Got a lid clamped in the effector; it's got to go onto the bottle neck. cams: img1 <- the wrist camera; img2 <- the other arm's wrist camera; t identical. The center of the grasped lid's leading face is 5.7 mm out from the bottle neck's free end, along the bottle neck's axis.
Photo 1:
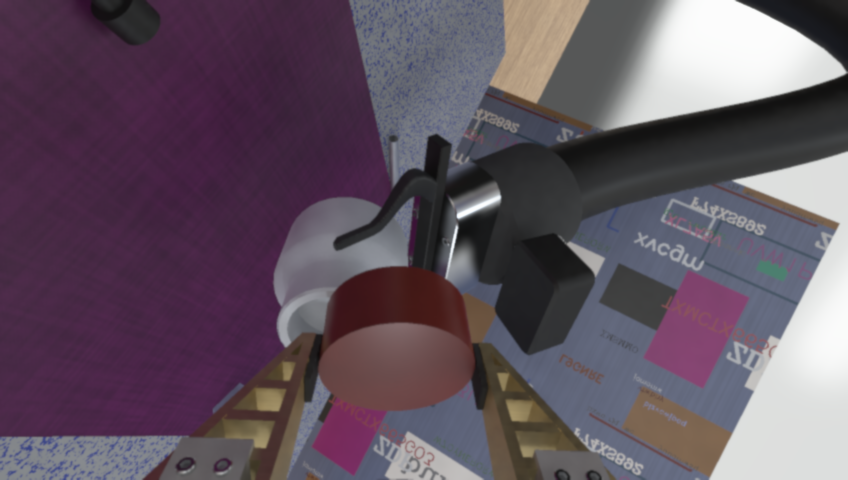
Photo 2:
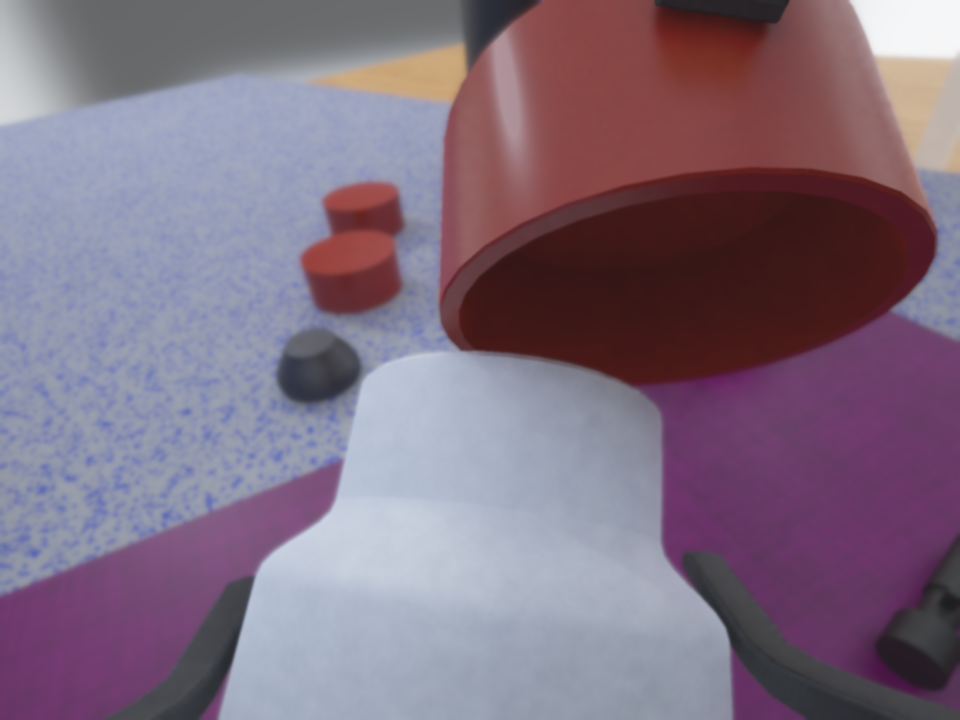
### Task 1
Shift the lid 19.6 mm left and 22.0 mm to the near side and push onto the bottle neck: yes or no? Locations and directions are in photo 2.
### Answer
No. That move goes the wrong way. Tilt the lid's tail end 7 degrees right and 2 degrees to the far side, pivoting on its leading end. Move the lid 19.6 mm left and 22.0 mm to the far side. Then push it straight on.
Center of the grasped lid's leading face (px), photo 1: (396, 315)
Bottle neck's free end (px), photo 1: (334, 332)
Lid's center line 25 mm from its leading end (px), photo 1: (397, 372)
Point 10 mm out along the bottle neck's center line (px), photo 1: (331, 351)
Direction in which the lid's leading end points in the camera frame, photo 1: [-0.06, -0.66, 0.75]
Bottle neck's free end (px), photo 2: (508, 408)
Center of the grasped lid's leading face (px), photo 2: (658, 320)
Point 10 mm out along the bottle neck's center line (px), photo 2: (514, 351)
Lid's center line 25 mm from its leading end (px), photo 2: (636, 155)
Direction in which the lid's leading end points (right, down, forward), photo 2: [0.00, 0.93, -0.36]
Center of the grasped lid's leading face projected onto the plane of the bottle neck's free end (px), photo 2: (658, 364)
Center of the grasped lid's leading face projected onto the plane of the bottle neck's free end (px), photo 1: (396, 305)
